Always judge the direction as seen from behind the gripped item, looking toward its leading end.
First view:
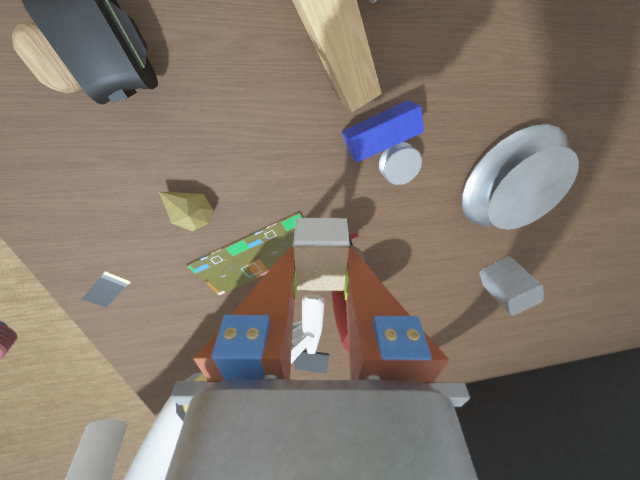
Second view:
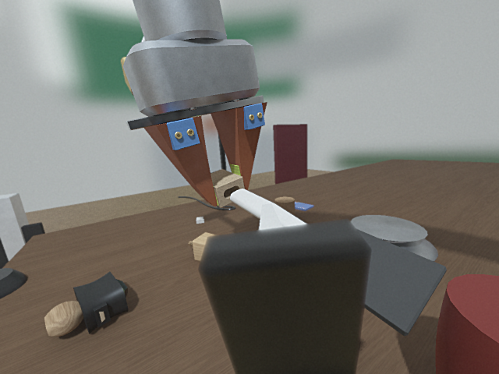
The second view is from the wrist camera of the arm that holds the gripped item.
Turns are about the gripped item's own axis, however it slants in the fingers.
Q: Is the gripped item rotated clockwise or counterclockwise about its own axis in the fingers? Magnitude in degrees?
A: counterclockwise, 7°

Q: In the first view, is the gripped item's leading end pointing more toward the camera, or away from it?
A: toward
